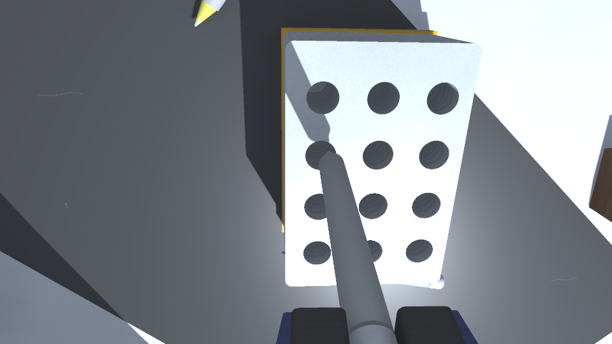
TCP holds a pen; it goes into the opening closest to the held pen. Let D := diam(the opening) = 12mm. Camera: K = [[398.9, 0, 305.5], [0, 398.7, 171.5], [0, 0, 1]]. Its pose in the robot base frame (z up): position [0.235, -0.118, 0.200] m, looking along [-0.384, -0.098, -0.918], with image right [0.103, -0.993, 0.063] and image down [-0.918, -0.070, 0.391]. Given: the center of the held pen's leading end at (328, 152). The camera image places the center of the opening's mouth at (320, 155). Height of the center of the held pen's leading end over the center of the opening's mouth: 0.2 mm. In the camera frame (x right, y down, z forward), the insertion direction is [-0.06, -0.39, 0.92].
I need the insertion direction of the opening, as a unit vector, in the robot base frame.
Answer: [0.00, 0.00, -1.00]
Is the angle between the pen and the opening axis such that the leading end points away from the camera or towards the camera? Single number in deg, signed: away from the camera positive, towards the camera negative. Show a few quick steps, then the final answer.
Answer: If it were straight, the pen would be seen about 21° from end-on
It's seen about 23° from end-on
Its tail end leans 23 - 21 = 2° away from the camera, so its leading end points towards the camera
Answer: -2
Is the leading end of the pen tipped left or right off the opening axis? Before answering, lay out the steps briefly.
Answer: Leading end at (328, 152)
50 mm back along its center line: (344, 222)
If it were straight, that would be at (350, 216)
The difference has a component of 7.5 px left
At about 3.73 px/mm, that's 7.5 / 3.73 = 2.0 mm
Its tail end leans asin(2.0 / 50) = 2° that way, so its leading end points right
Answer: Right
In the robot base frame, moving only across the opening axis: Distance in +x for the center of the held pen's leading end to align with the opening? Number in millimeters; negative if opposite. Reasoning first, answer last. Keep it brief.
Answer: Move right ≈ -3.3 mm, along [0.39, -0.92, 0.00]
Move away from the camera ≈ 0.5 mm, along [-0.92, -0.39, 0.00]
x: -3.3 × 0.39 + 0.5 × -0.92 = -1.7 mm
Answer: -1.7
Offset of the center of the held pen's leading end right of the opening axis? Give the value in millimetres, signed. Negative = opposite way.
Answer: 3.3
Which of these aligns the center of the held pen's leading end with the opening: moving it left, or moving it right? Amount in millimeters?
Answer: Left, 3.3 mm
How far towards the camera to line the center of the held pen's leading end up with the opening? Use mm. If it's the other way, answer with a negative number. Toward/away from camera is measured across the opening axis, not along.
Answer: -0.5
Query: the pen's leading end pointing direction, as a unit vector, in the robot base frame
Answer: [0.04, -0.03, -1.00]
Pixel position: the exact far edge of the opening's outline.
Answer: (325, 169)
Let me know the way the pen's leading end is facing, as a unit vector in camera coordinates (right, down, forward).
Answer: [-0.03, -0.42, 0.91]
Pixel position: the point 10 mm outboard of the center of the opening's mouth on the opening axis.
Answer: (323, 165)
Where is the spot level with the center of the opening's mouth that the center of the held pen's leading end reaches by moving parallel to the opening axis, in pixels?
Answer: (328, 151)
